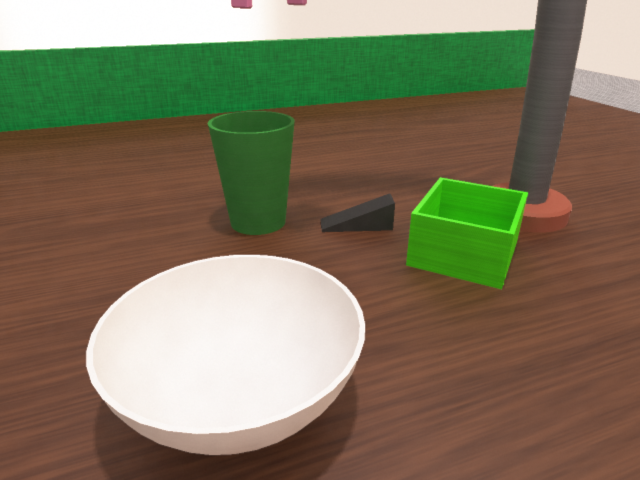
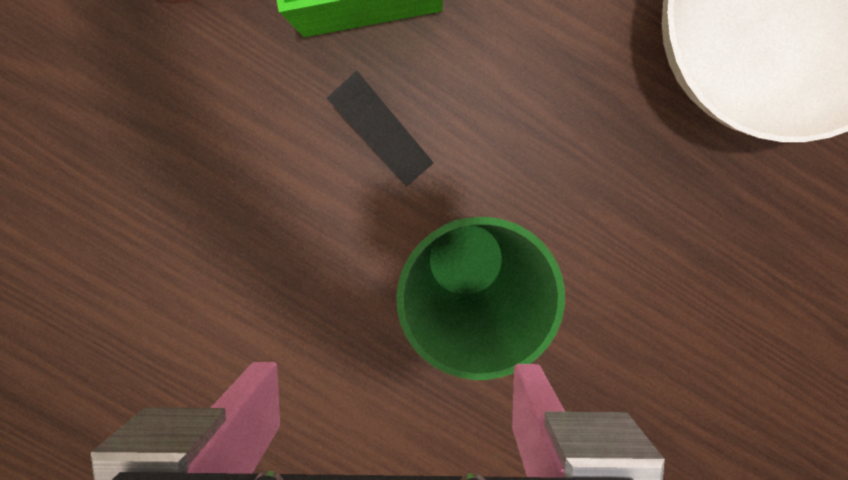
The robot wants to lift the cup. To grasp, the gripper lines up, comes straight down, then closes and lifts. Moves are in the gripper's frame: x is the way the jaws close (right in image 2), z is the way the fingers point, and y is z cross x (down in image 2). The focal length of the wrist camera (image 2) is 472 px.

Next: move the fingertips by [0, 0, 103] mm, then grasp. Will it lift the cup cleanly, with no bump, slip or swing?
Yes

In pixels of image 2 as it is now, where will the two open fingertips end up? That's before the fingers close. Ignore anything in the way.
[345, 295] and [477, 296]

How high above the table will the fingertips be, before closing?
102 mm

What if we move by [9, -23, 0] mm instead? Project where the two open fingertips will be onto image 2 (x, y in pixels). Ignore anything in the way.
[310, 315] and [548, 317]

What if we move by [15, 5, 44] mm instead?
[357, 350] and [531, 352]
